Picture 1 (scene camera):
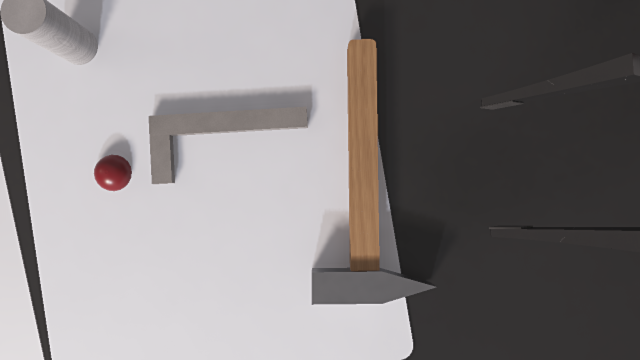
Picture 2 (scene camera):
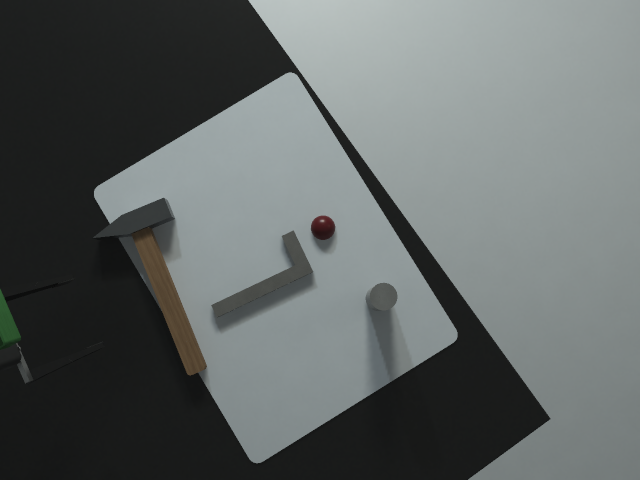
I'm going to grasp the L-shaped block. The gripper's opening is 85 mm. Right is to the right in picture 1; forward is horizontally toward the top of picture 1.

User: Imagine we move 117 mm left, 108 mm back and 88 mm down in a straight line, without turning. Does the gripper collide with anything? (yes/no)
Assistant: no
